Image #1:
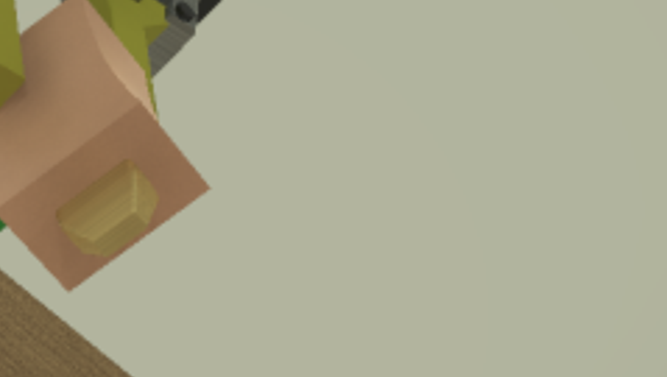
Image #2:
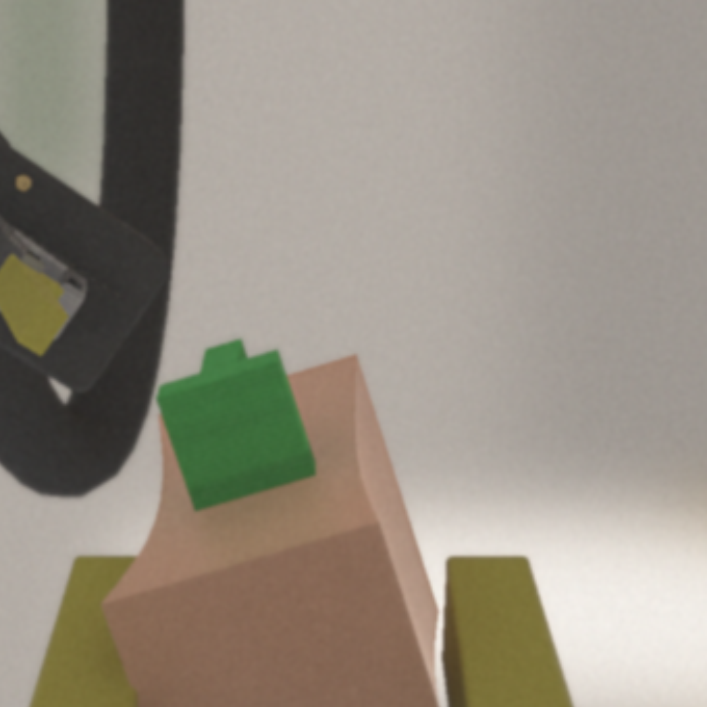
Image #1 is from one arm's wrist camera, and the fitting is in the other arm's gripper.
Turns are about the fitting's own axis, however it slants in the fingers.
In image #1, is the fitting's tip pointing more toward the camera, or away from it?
Toward
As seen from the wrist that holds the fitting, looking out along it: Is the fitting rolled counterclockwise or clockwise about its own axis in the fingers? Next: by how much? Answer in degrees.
Counterclockwise, 18°
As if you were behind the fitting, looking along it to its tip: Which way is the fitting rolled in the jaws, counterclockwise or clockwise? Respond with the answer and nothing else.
Counterclockwise
